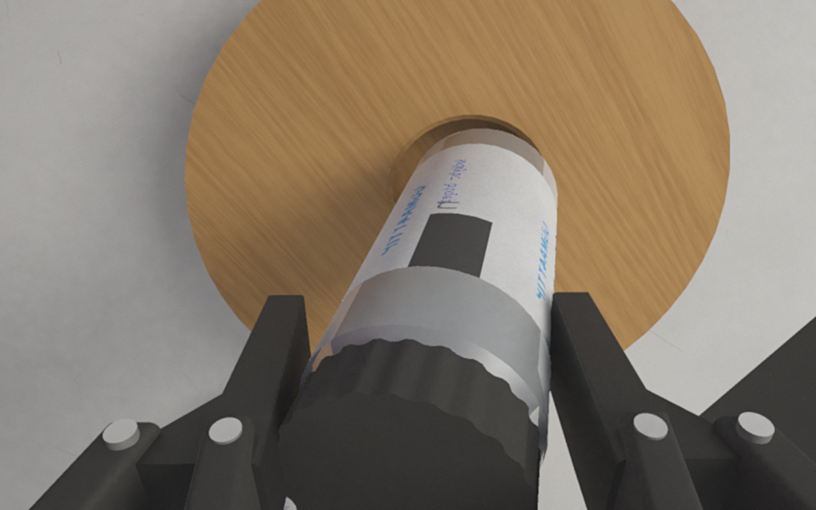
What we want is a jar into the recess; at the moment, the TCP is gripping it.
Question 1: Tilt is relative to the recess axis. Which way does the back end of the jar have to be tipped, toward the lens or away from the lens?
Away from the lens
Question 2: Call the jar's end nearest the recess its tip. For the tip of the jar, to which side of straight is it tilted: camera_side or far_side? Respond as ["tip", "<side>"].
["tip", "far_side"]
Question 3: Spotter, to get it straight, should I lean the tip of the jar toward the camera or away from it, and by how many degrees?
Toward the camera, 4°
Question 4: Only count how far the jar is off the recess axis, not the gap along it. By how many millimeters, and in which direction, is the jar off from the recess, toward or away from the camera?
2 mm toward the camera
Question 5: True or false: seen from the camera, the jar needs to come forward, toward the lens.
False
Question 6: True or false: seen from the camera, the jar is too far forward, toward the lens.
True
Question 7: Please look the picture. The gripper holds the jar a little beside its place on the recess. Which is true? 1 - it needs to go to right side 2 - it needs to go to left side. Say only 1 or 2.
2
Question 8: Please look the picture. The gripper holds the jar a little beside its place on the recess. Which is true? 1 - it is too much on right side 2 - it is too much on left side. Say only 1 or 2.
1
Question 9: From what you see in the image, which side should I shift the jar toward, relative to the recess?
The left
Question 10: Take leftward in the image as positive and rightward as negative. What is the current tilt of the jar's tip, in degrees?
-13°
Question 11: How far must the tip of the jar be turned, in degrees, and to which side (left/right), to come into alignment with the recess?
13 degrees, left
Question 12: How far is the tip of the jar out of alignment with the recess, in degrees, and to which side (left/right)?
13 degrees, right
